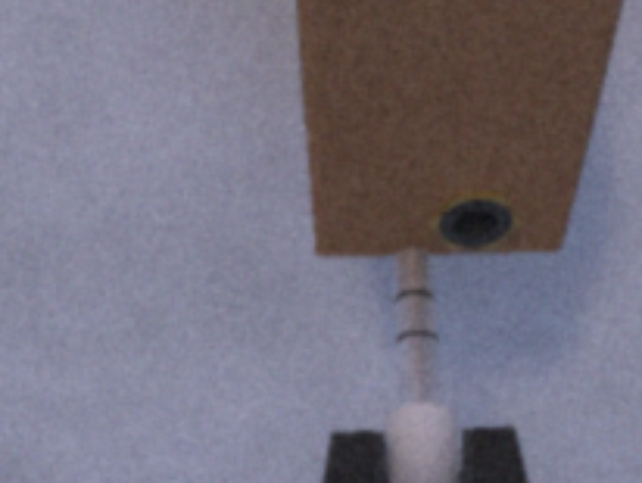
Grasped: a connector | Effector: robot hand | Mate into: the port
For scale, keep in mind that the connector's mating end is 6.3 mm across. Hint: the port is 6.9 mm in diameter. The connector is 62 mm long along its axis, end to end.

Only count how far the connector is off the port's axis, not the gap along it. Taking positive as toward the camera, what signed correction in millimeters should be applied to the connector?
+6.3 mm
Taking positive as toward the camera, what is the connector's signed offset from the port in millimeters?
-6.3 mm
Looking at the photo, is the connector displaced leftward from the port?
Yes
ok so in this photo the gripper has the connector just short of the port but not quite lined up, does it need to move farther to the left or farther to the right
farther to the right
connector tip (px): (412, 255)
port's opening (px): (475, 224)
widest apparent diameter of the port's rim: 43 px
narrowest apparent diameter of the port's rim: 27 px
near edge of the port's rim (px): (475, 210)
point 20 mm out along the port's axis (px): (489, 330)
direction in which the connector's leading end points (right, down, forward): [-0.04, -0.77, 0.63]
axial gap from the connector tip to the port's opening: 0.2 mm
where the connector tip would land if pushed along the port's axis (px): (412, 254)
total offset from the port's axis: 12.4 mm
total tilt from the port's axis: 0.9°
